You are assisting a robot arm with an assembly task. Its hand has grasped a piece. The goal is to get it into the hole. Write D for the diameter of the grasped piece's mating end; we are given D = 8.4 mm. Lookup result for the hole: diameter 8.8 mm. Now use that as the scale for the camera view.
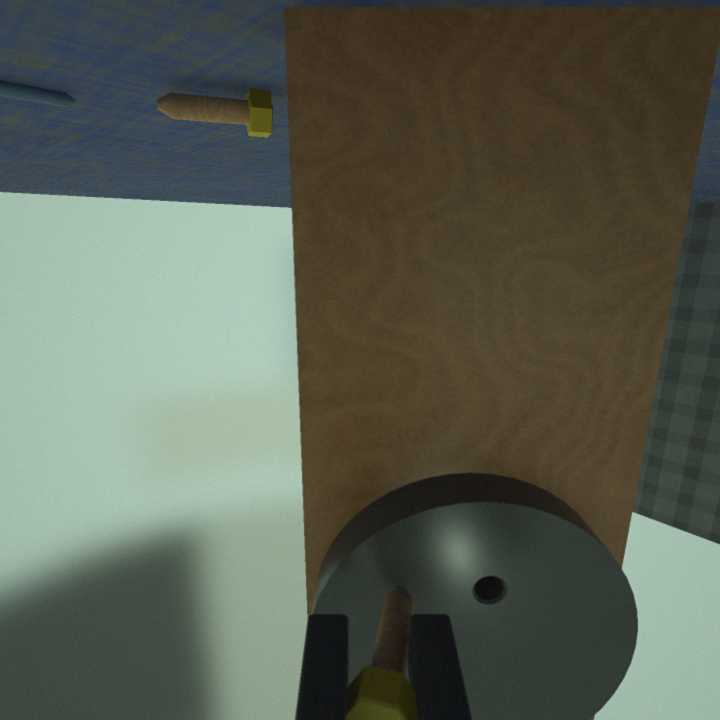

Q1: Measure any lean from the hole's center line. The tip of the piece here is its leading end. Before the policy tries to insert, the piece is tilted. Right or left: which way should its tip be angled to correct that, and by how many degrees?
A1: Left, 12 degrees
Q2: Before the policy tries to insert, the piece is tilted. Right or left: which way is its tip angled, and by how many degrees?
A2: Right, 12 degrees
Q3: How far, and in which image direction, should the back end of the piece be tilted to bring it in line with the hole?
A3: 12° to the right
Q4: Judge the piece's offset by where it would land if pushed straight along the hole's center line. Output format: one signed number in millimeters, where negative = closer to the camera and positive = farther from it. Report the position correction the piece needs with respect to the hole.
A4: 7
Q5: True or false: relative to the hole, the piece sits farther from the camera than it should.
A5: False
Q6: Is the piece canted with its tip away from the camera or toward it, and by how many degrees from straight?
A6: Tip away from the camera, 4°
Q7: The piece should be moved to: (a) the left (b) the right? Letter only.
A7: b
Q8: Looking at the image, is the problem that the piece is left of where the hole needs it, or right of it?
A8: It's left of it.
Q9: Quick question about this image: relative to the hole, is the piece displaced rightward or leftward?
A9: It's displaced leftward.
